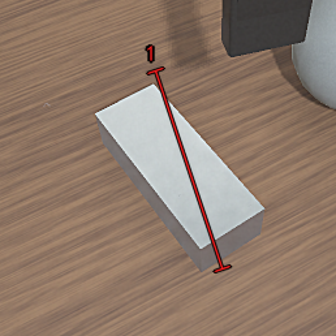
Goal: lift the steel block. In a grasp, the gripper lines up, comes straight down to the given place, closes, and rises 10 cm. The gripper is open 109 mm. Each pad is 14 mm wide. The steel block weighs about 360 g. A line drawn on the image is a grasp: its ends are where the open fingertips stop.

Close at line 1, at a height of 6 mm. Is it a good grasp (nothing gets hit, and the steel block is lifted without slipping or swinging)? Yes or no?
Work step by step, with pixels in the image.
Open fingertips: (155, 70) and (222, 268)
Way in: clear.
The fingers overlap it by 14 mm from their tips.
Width at the pads: 83 mm
Once gripped, the pads press on it head-on.
Weight: about 360 g
Center of mass: (175, 172), 6 mm horizontally from the middle of where it's gripped
The pads can hold that.
Answer: Yes
